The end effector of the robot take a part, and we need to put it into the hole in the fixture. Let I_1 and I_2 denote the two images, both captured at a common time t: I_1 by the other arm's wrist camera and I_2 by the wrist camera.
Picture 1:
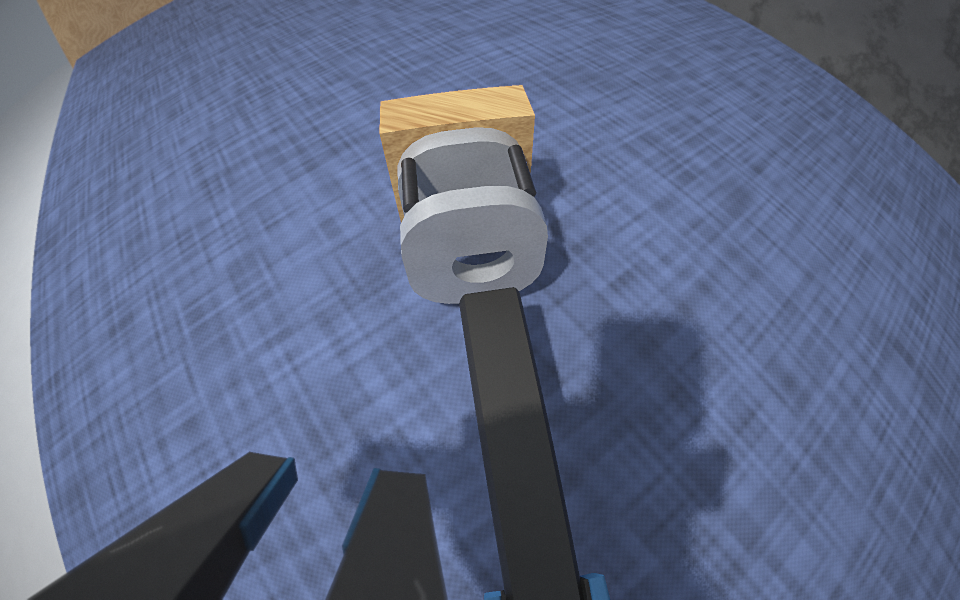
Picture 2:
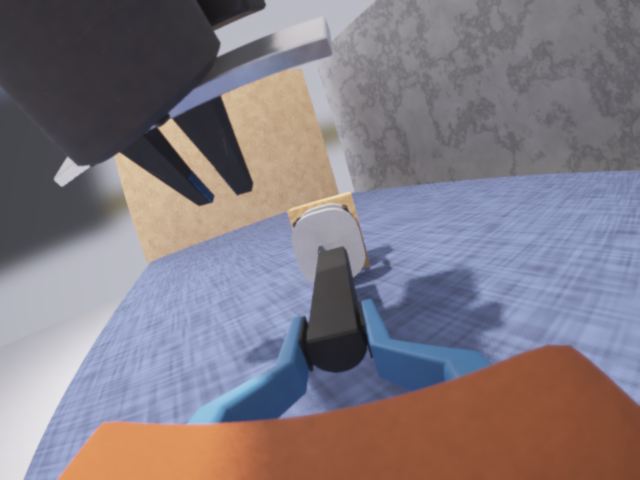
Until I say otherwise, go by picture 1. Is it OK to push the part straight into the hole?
Yes. It's lined up and straight, so guide it straight in.
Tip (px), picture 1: (489, 298)
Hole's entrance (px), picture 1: (483, 265)
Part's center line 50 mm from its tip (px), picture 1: (518, 451)
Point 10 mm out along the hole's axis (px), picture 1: (487, 289)
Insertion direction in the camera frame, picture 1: [-0.14, -0.85, 0.51]
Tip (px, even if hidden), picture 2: (333, 257)
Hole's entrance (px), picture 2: (333, 251)
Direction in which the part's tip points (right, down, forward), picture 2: [0.03, -0.22, 0.97]
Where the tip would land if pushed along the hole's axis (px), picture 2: (332, 251)
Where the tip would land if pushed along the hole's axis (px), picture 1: (483, 264)
